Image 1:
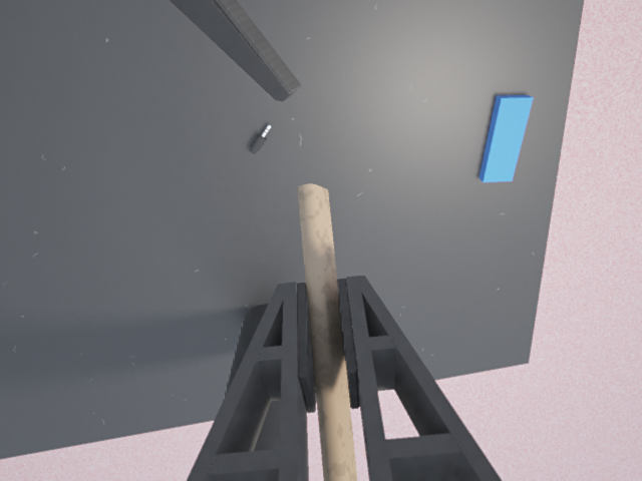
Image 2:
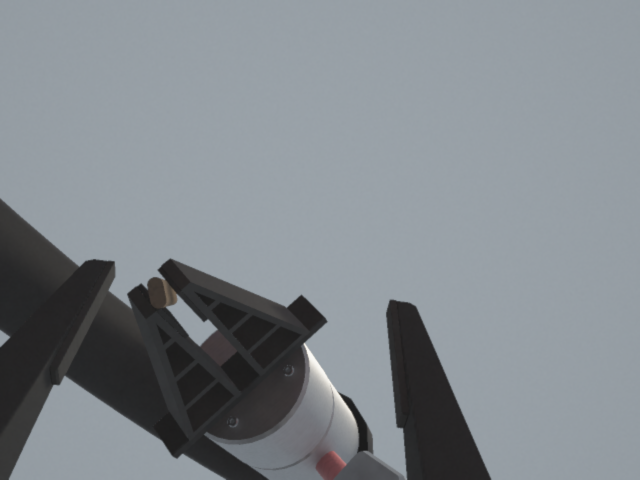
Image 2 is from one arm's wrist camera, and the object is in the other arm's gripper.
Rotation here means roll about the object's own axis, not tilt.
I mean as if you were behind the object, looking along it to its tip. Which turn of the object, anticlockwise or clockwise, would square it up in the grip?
Clockwise

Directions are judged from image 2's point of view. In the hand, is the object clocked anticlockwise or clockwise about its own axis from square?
Clockwise

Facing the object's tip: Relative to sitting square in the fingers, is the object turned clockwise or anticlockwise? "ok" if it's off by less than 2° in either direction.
Clockwise
